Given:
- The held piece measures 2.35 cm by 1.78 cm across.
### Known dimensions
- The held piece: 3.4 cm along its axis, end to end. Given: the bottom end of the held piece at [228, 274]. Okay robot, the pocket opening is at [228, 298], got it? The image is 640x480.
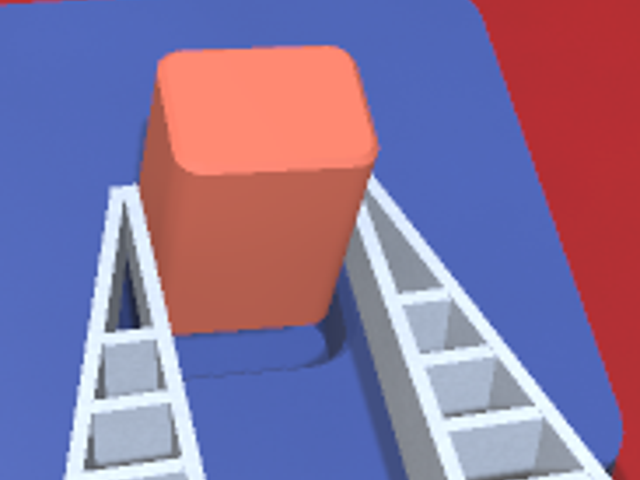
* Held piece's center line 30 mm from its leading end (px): [263, 125]
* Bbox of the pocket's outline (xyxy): [109, 225, 354, 377]
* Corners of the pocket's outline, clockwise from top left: [109, 243], [324, 225], [354, 355], [125, 377]
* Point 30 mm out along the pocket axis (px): [230, 128]
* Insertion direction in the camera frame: [-0.05, 0.69, 0.72]
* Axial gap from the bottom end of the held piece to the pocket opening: 8.9 mm
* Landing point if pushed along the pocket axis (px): [228, 321]
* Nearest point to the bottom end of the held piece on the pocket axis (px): [229, 251]

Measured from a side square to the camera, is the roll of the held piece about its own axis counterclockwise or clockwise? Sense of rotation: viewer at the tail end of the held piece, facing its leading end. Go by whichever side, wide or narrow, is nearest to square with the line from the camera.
Counterclockwise

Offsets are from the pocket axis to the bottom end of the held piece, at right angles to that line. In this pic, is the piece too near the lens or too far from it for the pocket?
Too near

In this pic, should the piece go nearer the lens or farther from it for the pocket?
Farther

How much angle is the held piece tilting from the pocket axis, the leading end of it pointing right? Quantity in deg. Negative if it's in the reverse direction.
-7

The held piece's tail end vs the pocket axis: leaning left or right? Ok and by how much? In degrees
Right, 7°

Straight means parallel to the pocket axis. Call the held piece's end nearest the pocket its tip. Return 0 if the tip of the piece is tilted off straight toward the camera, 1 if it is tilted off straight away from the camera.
1

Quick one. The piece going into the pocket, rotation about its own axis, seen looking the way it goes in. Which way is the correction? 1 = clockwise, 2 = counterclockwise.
1

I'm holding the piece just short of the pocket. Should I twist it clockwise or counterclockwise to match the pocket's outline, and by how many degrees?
Clockwise, 3 degrees.
